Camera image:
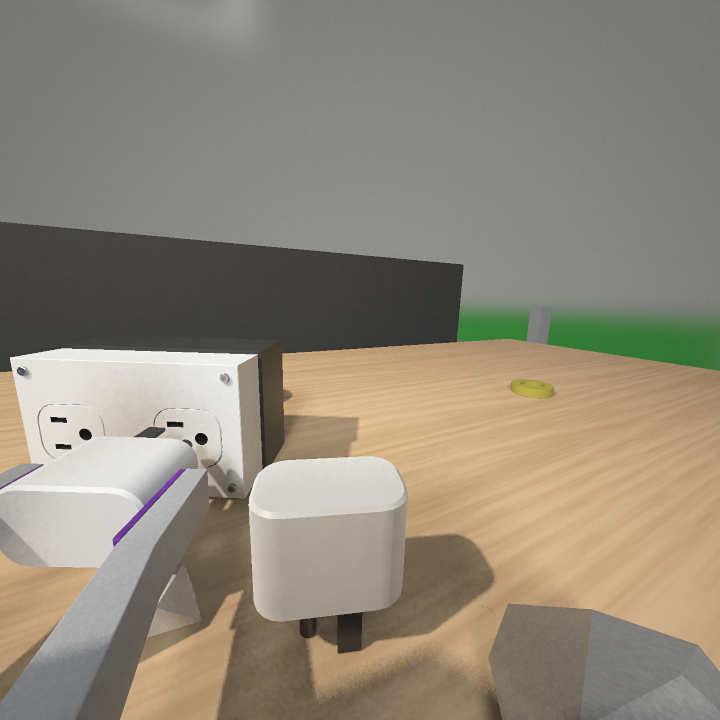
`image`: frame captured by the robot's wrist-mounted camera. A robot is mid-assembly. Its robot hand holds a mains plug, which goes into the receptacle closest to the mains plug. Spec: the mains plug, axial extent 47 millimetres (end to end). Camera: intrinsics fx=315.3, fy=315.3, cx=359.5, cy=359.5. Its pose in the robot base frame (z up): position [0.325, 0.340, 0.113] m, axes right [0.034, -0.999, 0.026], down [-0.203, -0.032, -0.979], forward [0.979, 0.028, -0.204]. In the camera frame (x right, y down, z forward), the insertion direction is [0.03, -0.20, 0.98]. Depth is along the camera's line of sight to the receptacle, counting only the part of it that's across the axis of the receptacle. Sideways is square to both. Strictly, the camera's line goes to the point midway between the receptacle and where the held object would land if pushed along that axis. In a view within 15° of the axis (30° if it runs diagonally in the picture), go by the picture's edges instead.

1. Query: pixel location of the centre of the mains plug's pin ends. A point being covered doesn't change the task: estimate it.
(172, 443)
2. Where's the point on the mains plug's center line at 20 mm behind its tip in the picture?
(139, 471)
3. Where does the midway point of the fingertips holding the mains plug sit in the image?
(117, 486)
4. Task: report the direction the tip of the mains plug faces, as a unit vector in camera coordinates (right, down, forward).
[-0.03, -0.21, 0.98]
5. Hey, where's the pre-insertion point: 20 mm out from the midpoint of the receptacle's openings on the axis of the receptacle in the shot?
(157, 462)
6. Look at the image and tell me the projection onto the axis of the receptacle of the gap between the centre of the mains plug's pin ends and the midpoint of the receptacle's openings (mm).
11.0
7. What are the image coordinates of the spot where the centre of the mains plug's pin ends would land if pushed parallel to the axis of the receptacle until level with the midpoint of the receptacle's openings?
(187, 432)
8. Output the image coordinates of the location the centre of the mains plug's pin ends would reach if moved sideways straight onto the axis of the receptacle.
(172, 450)
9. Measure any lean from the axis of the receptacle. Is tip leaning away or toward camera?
away
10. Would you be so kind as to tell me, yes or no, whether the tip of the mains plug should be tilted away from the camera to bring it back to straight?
No
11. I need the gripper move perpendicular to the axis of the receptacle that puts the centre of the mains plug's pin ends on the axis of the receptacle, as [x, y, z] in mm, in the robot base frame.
[0.0, 0.1, -3.0]
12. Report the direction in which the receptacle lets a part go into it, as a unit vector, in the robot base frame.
[1.00, 0.00, 0.00]
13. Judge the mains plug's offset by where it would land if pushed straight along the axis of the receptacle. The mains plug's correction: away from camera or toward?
Away from the camera.
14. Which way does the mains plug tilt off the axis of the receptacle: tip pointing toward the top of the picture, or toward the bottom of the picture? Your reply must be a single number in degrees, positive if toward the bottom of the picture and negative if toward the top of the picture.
-2
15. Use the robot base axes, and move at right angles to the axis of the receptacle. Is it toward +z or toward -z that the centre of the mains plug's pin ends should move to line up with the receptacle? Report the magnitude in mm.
3.0 mm -z
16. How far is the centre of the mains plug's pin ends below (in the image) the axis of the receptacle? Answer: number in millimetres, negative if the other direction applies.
-2.3
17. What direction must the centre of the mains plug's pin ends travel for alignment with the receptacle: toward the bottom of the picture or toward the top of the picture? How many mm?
2.3 mm down
